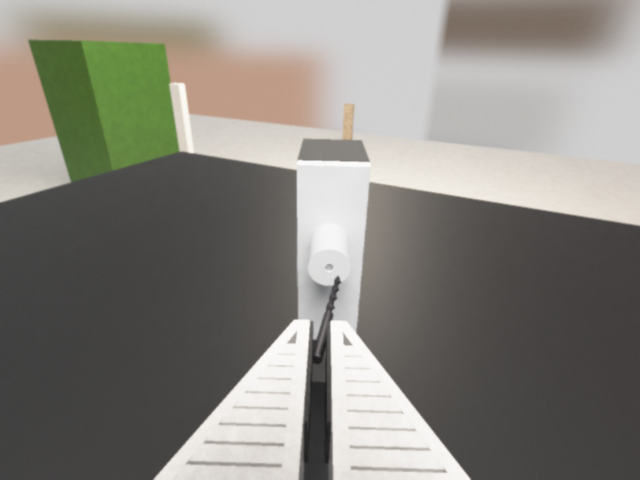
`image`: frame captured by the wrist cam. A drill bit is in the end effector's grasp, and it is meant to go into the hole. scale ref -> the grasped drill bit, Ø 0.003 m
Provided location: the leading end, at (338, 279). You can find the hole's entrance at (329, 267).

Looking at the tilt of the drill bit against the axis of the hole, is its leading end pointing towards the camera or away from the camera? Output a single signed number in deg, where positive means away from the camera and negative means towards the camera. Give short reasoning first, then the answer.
If it were straight, the drill bit would be seen about 33° from end-on
It's seen about 22° from end-on
Its back end leans 33 - 22 = 11° towards the camera, so its leading end points away from the camera
So: +11

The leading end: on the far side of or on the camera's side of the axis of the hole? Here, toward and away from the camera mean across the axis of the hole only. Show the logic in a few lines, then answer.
Leading end at (338, 279), hole at (329, 267)
Gap along the axis ≈ 2.4 mm
Pushed straight in, it lands at (338, 275)
Its miss has a component of 8.1 px away from the camera
Scale that way ≈ 2.1 px/mm
Offset = 8.1 / 2.1 = 3.9 mm
So: Far side

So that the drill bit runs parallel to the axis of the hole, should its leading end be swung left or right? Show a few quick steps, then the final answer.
Leading end at (338, 279)
50 mm back along its center line: (319, 346)
If it were straight, that would be at (343, 377)
The difference has a component of 22.2 px left
At about 3.63 px/mm, that's 22.2 / 3.63 = 6.1 mm
Its back end leans asin(6.1 / 50) = 7° that way, so its leading end points right
So: Left
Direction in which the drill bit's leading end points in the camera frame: [0.15, -0.26, 0.95]
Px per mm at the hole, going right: 2.5
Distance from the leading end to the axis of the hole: 5.3 mm
